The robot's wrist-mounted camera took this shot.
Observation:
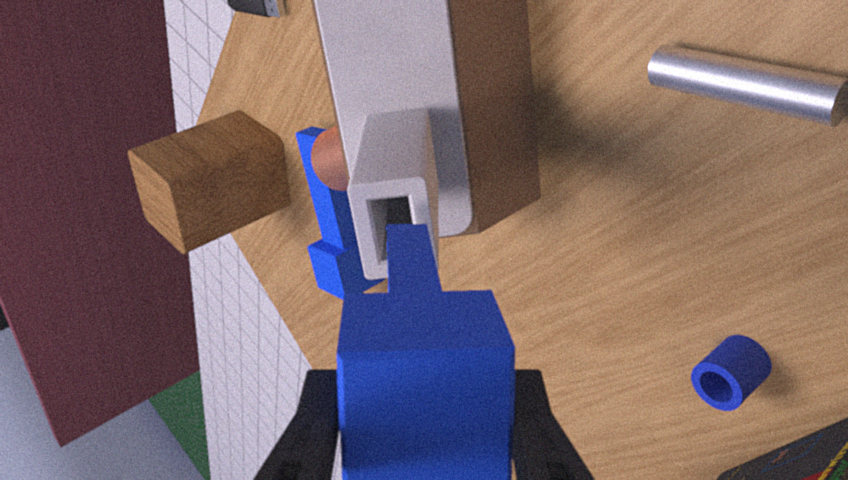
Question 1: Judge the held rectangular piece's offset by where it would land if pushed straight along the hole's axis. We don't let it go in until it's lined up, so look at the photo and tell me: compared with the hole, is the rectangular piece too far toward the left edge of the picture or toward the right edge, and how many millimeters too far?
Toward the right edge, 4.4 mm

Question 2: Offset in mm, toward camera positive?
-1.9 mm

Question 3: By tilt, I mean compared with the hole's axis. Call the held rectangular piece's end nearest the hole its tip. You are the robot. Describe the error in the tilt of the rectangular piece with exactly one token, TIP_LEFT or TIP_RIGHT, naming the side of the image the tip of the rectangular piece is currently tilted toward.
TIP_LEFT

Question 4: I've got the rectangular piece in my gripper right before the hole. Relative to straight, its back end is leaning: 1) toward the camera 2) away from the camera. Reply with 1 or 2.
1

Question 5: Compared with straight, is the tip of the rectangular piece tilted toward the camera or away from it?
The tip is tilted 13.1° away from the camera.

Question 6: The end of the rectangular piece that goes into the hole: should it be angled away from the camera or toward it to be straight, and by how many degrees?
Toward the camera, 13.1°

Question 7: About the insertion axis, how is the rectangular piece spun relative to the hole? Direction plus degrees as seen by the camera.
CW 7.7°

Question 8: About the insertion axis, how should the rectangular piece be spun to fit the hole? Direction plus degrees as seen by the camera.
CCW 7.7°

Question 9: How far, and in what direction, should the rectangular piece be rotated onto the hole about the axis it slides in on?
7.7 degrees counterclockwise
